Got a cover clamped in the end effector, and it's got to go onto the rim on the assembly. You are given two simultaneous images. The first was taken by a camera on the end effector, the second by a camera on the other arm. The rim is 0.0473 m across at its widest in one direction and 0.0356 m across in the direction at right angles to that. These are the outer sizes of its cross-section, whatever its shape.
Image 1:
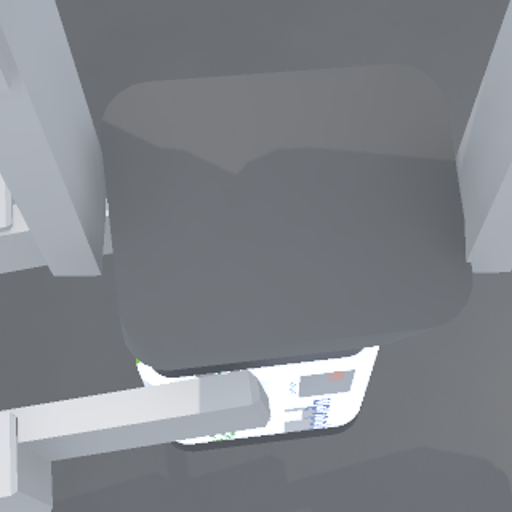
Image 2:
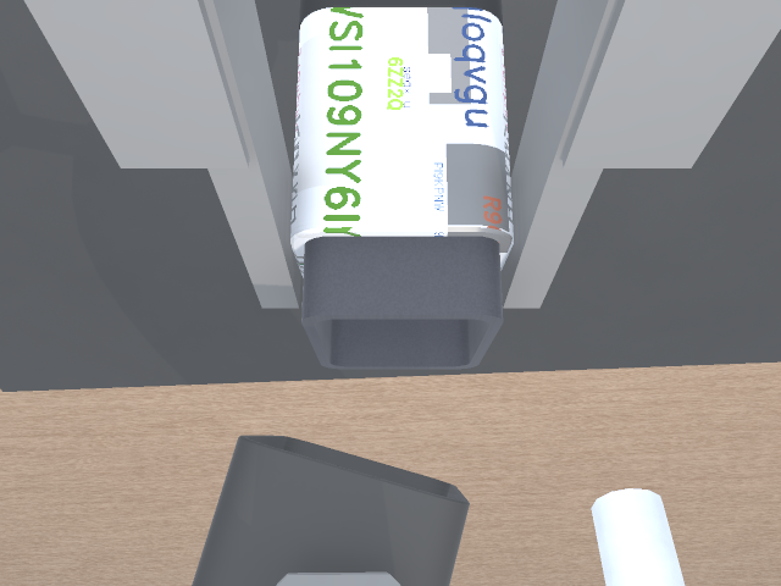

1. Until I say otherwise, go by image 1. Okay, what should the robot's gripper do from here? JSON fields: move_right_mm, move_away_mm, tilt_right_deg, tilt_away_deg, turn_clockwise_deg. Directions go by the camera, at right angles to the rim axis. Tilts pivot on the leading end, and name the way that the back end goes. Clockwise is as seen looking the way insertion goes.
{"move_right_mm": -2.3, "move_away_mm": 7.5, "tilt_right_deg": -8, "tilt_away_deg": 15, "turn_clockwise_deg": 1}
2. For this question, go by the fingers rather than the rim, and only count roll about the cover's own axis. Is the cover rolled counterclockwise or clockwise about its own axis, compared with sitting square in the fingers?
Counterclockwise
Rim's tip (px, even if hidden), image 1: (250, 262)
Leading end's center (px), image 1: (262, 245)
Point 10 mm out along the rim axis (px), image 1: (249, 240)
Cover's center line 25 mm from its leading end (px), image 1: (284, 212)
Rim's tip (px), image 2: (400, 346)
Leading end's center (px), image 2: (361, 463)
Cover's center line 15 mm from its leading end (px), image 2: (339, 542)
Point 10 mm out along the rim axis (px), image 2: (401, 396)
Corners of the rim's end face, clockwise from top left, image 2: (297, 314), (508, 314), (476, 369), (323, 369)
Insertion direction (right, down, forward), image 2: [0.00, -0.95, 0.30]
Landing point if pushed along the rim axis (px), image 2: (362, 348)
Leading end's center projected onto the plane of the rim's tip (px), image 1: (263, 295)
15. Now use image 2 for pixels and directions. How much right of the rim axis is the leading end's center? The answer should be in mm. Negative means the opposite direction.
-7.7
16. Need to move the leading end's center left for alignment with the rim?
No
